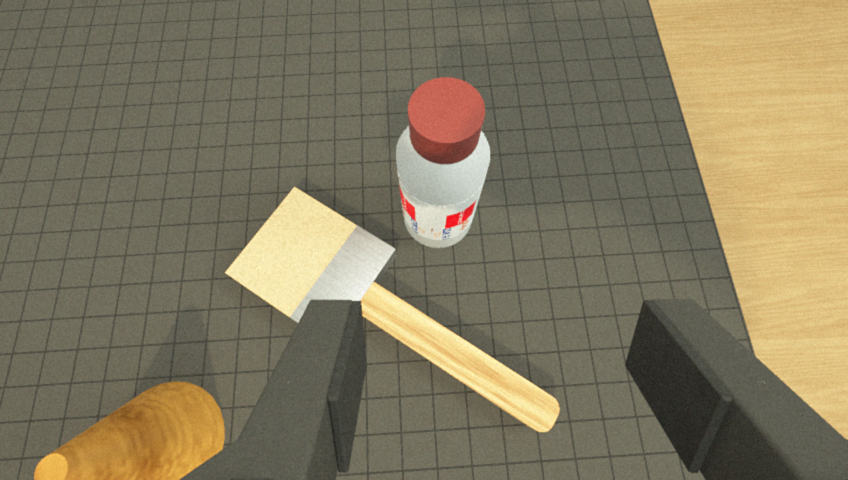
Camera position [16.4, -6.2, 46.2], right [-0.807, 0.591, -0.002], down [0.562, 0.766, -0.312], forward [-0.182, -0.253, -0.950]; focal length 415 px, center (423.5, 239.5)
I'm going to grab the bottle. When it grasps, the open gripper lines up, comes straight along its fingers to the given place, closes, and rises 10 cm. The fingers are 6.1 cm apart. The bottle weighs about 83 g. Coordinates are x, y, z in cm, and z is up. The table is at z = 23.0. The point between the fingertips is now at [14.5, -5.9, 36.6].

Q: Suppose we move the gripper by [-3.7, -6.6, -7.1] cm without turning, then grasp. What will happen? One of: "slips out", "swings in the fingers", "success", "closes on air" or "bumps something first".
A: success
